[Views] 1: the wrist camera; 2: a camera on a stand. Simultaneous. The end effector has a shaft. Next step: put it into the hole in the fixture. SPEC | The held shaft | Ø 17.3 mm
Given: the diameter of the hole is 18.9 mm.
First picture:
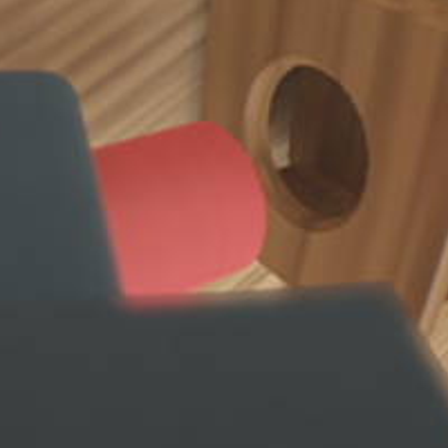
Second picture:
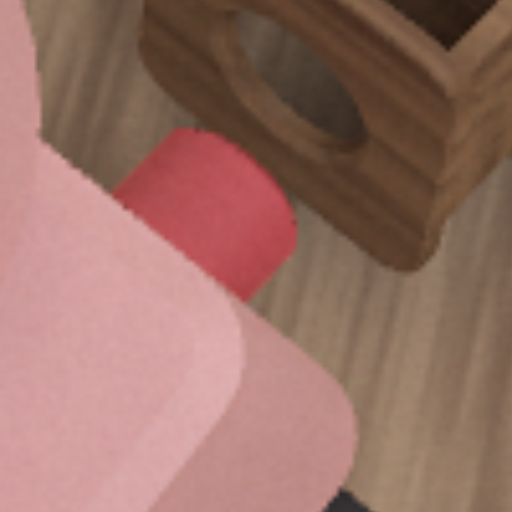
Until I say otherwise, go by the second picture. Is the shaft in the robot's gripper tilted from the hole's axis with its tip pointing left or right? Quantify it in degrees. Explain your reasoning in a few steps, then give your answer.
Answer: Tip at (237, 186)
10 mm back along its center line: (175, 251)
If it were straight, that would be at (173, 251)
The difference has a component of 1.4 px right
At about 10.09 px/mm, that's 1.4 / 10.09 = 0.1 mm
Its rear end leans asin(0.1 / 10) = 1° that way, so its tip points left
Answer: Left, 1°
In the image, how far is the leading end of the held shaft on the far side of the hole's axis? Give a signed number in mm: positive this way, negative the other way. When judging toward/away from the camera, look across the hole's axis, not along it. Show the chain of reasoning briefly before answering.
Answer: The second picture: tip at (237, 186), hole at (288, 89)
The first picture: tip at (220, 195), hole at (302, 145)
Let g be the gap along the axis, d the offset away from the second picture's camera, and s the offset to the right in the second picture
s ≈ 3.2 mm
In the second picture it looks 10.6 mm out along the axis: 0.9 g + 0.43 d = 10.6
In the first picture it looks 2.7 mm across the axis (down is positive): -0.78 d + 0.63 s = 2.7
Solving: g = 12.2 mm, d = -0.9 mm
Answer: -0.9
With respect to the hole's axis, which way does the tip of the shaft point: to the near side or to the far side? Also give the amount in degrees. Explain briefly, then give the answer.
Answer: If it were straight, the shaft would be seen about 66° from end-on
It's seen about 65° from end-on
Its rear end leans 66 - 65 = 1° to the near side, so its tip points to the far side
Answer: Far side, 1°
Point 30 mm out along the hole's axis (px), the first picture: (81, 207)
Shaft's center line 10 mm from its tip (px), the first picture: (146, 219)
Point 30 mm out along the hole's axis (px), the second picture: (98, 282)
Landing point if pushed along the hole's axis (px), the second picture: (313, 108)
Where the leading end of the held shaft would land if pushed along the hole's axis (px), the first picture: (298, 171)
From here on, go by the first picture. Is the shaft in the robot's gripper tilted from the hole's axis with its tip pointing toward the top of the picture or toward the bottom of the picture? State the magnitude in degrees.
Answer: Up, 1°
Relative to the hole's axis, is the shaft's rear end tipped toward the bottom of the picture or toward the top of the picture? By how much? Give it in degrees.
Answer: Down, 1°
